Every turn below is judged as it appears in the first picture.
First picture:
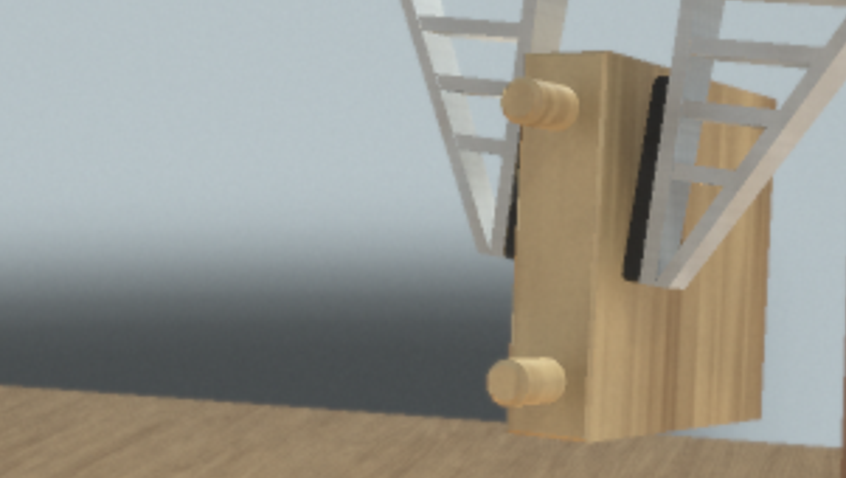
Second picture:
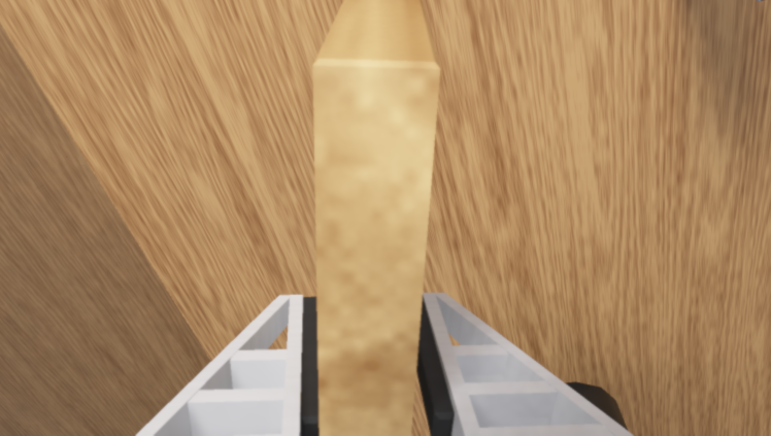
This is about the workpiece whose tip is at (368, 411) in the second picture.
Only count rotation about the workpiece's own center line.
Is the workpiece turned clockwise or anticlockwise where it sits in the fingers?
anticlockwise
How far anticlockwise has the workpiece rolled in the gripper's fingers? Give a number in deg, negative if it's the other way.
7
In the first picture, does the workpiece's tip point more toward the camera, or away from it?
toward
